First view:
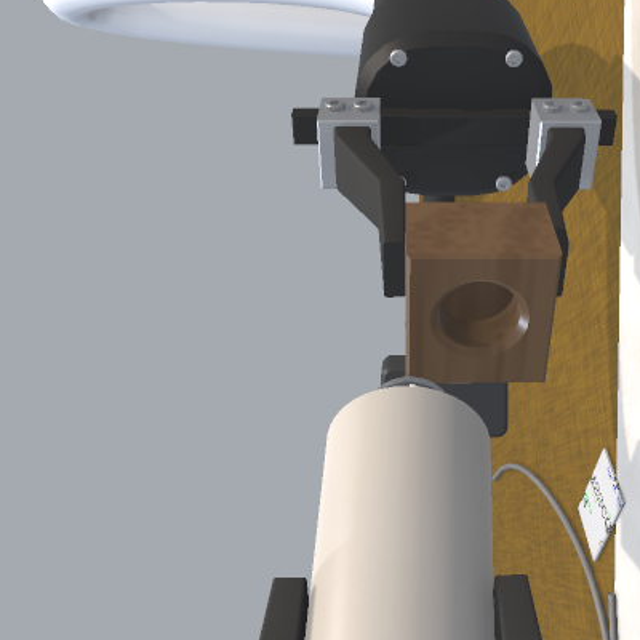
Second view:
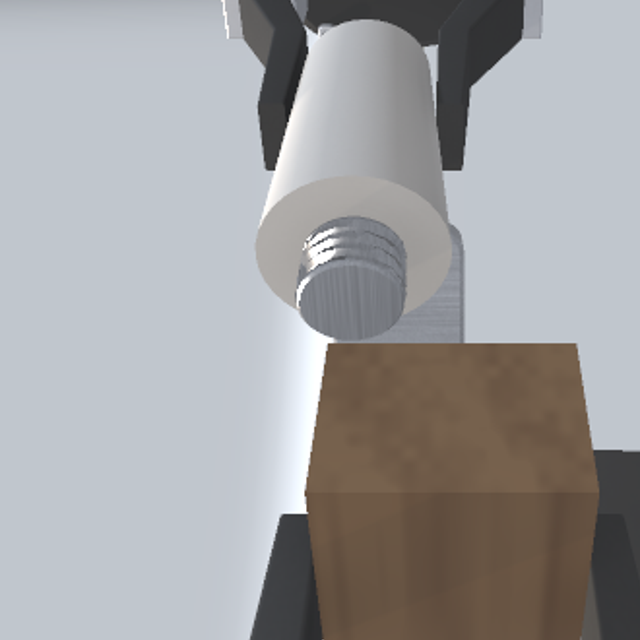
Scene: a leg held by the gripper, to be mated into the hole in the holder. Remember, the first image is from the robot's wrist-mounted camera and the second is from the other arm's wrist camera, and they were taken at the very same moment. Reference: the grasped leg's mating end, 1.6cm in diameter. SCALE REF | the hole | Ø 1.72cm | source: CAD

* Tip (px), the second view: (350, 304)
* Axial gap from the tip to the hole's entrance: 14.7 mm
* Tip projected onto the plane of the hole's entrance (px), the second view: (339, 389)
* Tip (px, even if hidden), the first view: (410, 404)
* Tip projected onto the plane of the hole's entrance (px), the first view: (409, 353)
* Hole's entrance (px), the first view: (479, 320)
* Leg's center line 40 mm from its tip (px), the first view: (401, 603)
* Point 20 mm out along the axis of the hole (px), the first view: (489, 390)
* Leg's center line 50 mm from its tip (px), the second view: (365, 109)
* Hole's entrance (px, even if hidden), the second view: (450, 435)
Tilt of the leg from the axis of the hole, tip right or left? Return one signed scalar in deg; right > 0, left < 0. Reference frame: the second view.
+2
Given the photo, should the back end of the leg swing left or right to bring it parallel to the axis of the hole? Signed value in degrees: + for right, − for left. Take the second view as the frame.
+2
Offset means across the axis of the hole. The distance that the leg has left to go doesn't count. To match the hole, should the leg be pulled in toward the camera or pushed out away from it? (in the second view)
Pushed out
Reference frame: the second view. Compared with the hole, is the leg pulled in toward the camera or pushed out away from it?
Pulled in
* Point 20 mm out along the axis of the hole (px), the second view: (450, 321)
